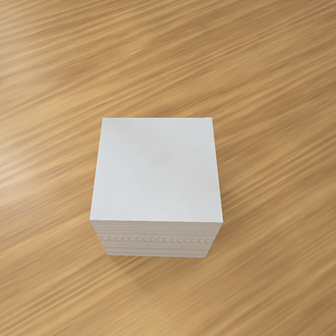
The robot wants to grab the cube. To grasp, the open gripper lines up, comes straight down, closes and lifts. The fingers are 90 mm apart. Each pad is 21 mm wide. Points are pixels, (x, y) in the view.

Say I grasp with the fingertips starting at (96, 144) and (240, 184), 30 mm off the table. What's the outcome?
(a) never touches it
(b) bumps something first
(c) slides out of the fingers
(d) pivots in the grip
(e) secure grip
e
